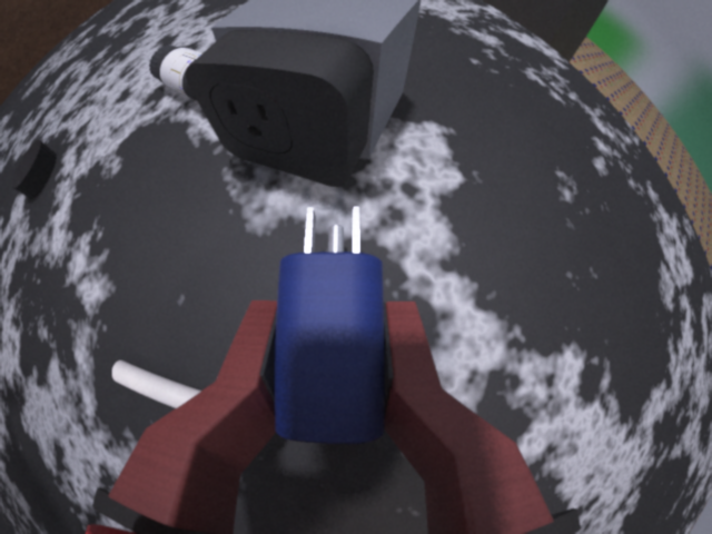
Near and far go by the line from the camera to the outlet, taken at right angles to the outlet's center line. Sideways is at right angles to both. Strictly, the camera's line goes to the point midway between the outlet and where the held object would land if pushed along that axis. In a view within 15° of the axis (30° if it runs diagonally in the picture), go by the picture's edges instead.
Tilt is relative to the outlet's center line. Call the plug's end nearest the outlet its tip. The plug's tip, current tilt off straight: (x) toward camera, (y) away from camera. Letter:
y

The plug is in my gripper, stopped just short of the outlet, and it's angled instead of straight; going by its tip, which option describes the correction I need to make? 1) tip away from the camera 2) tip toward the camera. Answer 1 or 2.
2

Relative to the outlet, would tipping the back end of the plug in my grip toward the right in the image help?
No

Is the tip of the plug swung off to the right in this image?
No.

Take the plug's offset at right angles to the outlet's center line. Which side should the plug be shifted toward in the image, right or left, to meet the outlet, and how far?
Left, 40.0 mm

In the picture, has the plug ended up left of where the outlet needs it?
No
